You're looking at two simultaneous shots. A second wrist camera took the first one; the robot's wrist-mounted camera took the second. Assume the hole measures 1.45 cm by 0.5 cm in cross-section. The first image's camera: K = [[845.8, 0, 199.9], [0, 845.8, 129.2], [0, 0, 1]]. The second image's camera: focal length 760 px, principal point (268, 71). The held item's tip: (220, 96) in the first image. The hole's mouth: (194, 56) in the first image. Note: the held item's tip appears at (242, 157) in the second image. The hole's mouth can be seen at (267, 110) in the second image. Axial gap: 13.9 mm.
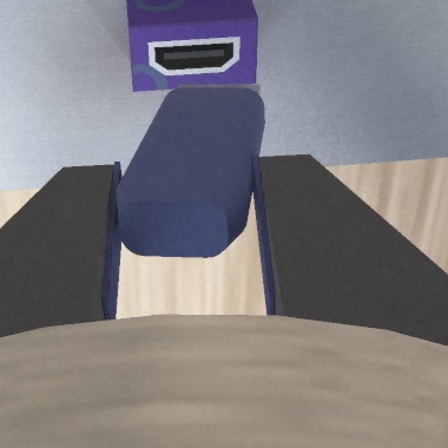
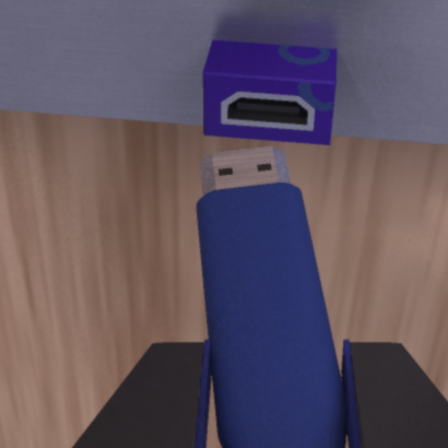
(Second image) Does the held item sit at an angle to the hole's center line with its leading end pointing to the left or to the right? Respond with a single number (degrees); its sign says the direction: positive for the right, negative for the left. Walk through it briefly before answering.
Leading end at (242, 157)
30 mm back along its center line: (268, 329)
If it were straight, that would be at (216, 299)
The difference has a component of 57.2 px to the right
At about 7.48 px/mm, that's 57.2 / 7.48 = 7.6 mm
Its tail end leans asin(7.6 / 30) = 15° that way, so its leading end points to the left
=> -15
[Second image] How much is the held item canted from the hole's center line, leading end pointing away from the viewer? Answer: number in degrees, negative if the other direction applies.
-12
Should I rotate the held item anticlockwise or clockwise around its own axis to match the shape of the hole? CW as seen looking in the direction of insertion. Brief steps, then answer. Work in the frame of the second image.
Across its leading end, its midline runs from (199, 161) to (284, 152)
Matched to the hole, that would run from (199, 160) to (284, 153)
So it's rolled about 2° anticlockwise
=> Clockwise
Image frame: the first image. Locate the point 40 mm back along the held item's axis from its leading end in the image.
(184, 197)
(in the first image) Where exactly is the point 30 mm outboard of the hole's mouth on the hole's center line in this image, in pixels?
(213, 152)
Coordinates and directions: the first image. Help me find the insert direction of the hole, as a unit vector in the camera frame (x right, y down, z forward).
[-0.10, -0.57, 0.82]
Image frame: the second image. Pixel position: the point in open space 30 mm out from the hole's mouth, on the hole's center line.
(250, 227)
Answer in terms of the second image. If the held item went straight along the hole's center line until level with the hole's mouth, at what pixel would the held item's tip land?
(250, 109)
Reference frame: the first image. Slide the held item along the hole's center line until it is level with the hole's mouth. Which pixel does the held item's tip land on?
(211, 56)
